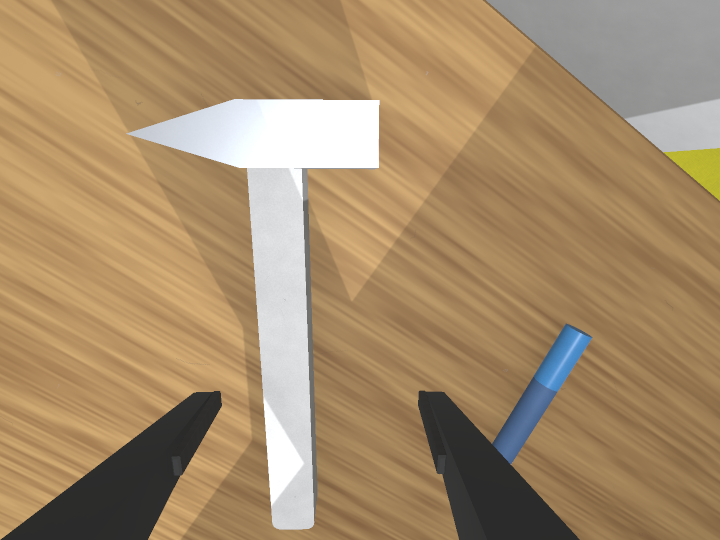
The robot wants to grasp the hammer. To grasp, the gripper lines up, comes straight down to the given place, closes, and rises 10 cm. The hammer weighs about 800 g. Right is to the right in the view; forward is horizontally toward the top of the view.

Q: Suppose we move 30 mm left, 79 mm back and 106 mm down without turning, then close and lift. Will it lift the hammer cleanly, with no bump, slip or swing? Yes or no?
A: No

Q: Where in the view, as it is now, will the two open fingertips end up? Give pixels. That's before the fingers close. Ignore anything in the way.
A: (243, 409) and (339, 408)

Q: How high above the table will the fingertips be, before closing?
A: 10 mm

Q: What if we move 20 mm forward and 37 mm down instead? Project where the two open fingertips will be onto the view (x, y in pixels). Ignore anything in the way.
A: (249, 300) and (404, 300)

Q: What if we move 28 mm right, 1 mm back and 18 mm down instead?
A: (316, 370) and (486, 370)

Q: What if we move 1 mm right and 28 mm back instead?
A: (232, 471) and (417, 470)

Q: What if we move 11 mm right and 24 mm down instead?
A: (272, 359) and (435, 359)
